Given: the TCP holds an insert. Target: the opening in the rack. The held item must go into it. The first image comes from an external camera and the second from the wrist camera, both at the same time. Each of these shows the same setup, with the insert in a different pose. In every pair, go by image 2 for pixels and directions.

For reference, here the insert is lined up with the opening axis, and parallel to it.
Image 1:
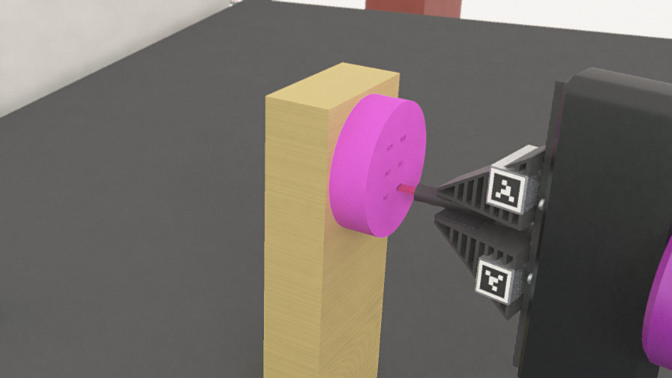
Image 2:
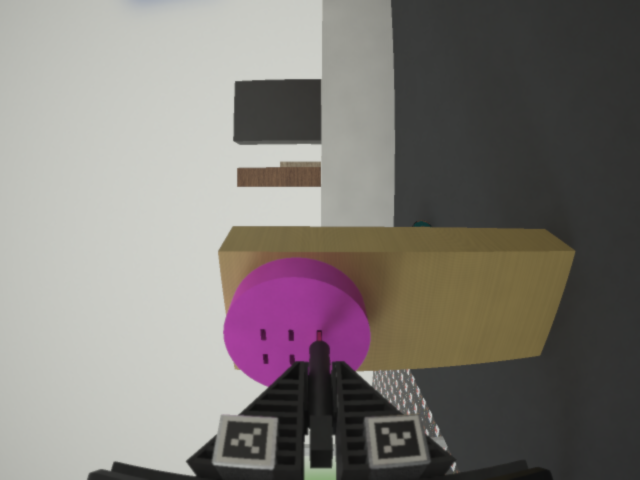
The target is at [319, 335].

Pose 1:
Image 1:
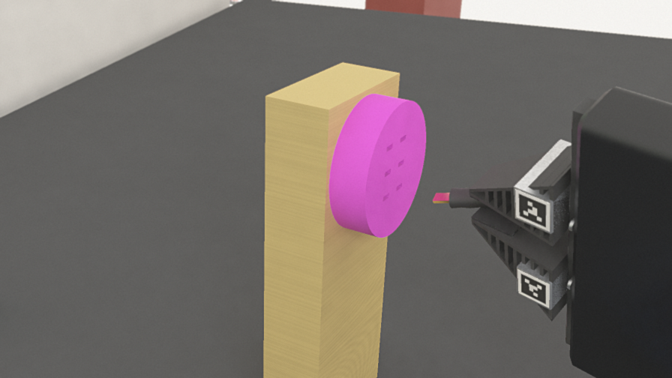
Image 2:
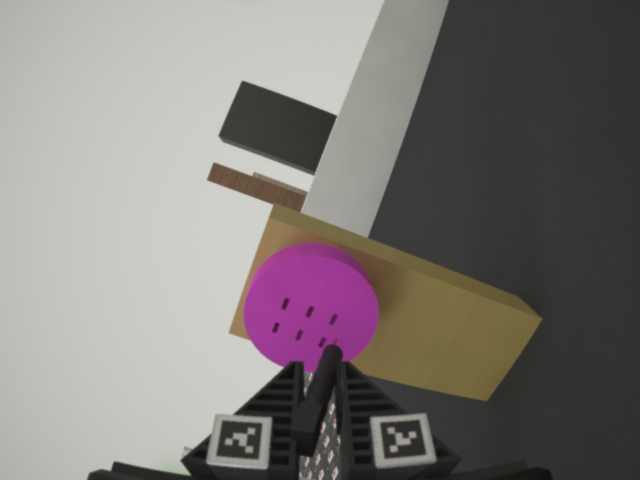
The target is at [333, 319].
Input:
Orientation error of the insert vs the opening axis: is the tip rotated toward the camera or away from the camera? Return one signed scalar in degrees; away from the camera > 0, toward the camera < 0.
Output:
7

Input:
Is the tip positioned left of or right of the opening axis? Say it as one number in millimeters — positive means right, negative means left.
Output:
-0.4
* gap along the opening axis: 18.6 mm

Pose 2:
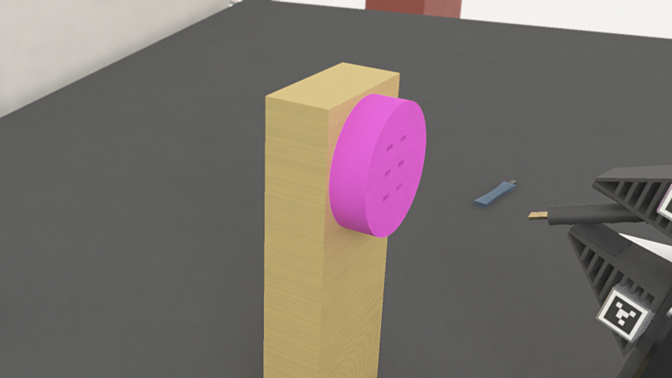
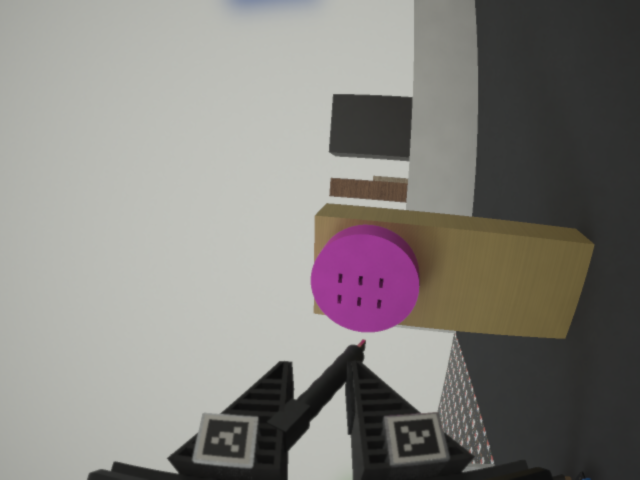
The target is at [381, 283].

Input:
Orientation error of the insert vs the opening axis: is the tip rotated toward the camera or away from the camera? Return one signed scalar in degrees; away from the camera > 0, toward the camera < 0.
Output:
1

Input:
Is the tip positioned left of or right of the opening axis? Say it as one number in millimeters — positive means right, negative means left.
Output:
-1.2
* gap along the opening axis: 62.1 mm

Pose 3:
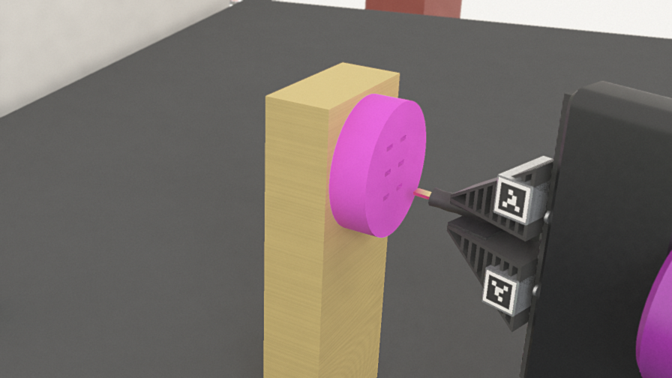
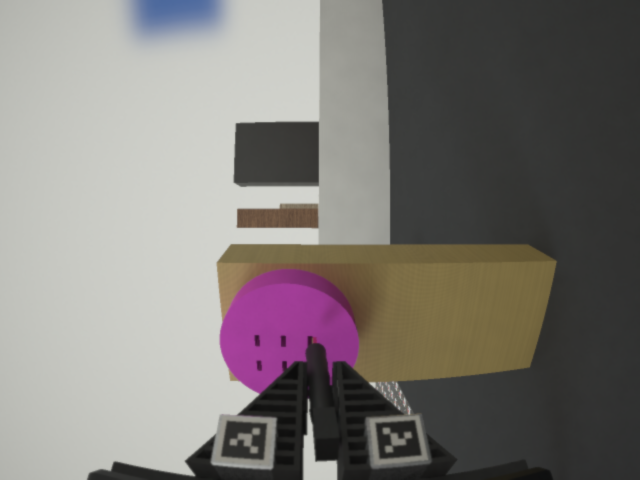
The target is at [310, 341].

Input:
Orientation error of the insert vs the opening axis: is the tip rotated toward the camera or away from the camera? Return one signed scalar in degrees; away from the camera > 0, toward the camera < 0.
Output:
0

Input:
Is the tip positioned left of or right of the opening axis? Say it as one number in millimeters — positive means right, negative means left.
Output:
1.9
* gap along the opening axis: 6.7 mm

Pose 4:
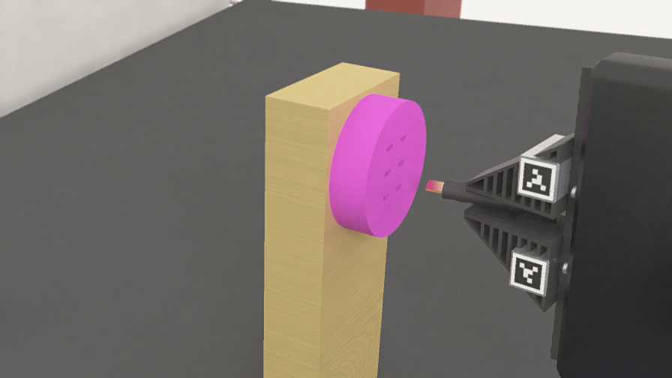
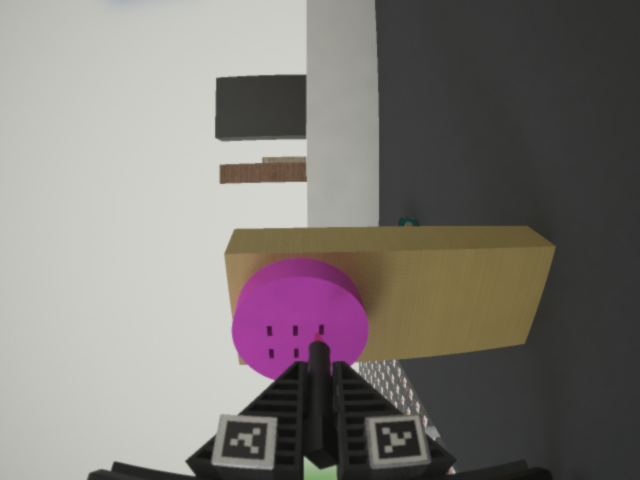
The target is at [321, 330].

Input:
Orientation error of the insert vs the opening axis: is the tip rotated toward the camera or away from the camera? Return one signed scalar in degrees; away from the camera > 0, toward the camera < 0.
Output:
1

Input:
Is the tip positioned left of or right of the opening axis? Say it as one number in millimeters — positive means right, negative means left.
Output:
-1.4
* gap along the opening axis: 11.8 mm

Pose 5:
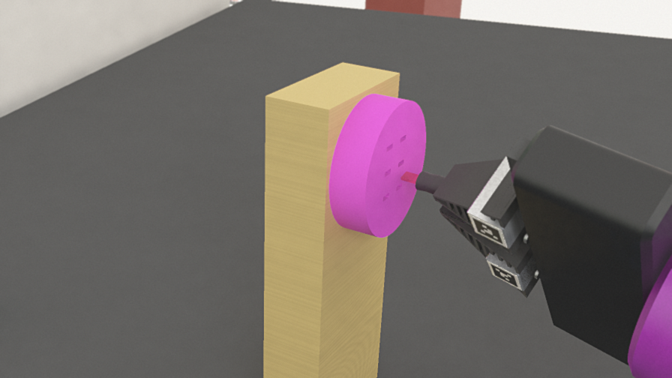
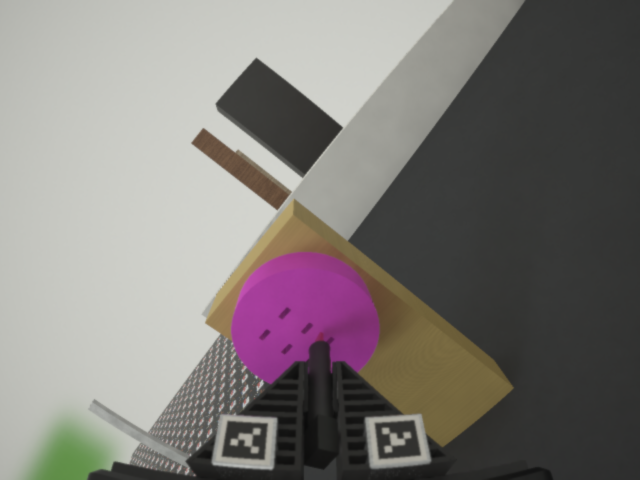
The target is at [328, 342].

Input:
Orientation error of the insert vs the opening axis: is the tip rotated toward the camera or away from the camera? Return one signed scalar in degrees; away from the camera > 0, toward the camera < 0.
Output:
-3

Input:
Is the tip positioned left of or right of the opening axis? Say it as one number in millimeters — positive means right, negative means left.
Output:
-3.7
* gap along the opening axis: 1.5 mm
